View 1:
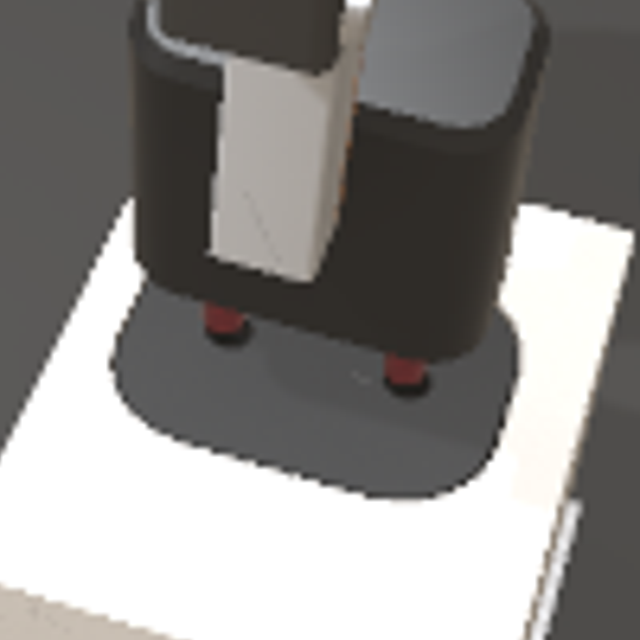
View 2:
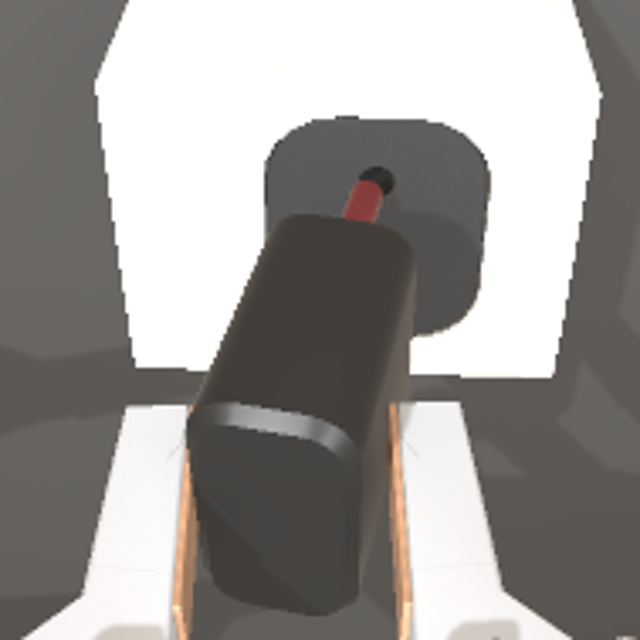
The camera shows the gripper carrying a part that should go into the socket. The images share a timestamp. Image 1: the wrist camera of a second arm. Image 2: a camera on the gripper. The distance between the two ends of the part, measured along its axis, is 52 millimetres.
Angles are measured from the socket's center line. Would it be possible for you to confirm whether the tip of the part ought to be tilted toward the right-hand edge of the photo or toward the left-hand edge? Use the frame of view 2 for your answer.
It ought to be tilted toward the left-hand edge.
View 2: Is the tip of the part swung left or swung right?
It's swung right.
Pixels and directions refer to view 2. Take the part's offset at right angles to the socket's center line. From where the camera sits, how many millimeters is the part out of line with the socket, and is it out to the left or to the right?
1.2 mm, to the left
